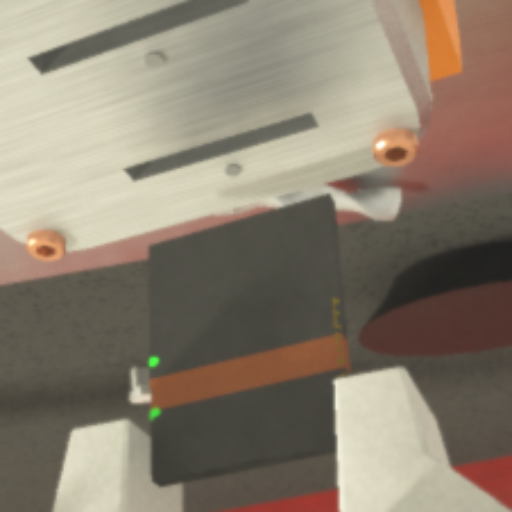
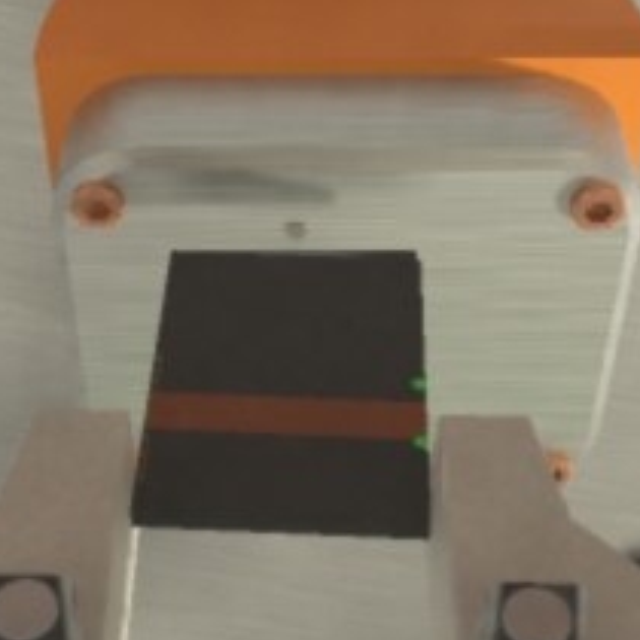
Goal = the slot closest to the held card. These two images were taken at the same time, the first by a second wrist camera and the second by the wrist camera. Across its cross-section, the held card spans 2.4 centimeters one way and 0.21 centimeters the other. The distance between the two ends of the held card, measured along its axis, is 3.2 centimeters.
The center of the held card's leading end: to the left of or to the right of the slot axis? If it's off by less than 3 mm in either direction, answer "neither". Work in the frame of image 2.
neither

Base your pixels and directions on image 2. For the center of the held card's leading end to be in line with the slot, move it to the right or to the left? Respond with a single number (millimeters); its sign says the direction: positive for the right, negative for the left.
0

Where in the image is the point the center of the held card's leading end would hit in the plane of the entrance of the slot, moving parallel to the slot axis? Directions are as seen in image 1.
(238, 176)

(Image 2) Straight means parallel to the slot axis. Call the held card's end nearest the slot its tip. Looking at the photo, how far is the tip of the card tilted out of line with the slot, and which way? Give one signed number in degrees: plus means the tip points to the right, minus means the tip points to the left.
2°

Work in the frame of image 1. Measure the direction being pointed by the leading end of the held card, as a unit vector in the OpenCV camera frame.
[-0.04, -0.93, 0.36]

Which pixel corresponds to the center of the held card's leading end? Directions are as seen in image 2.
(295, 262)

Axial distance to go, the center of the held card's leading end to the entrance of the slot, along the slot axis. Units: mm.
7 mm

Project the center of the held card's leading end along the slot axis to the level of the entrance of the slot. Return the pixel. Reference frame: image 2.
(295, 216)

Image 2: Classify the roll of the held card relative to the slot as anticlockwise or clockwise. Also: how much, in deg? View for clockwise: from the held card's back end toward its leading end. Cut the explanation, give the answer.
Clockwise, 1°

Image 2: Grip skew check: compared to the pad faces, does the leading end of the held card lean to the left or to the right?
Right

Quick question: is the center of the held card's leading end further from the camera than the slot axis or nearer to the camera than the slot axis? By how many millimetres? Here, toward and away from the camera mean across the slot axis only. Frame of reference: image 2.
Nearer, 6 mm

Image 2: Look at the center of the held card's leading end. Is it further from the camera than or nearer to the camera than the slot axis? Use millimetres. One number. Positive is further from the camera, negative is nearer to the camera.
-6

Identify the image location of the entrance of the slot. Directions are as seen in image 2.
(296, 260)

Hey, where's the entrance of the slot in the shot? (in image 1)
(218, 148)

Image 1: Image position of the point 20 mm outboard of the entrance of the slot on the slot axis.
(218, 294)

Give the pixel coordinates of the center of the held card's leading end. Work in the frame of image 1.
(239, 223)

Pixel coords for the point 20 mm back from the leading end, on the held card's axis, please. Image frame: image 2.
(286, 415)

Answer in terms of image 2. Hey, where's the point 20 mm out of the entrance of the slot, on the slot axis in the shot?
(295, 404)
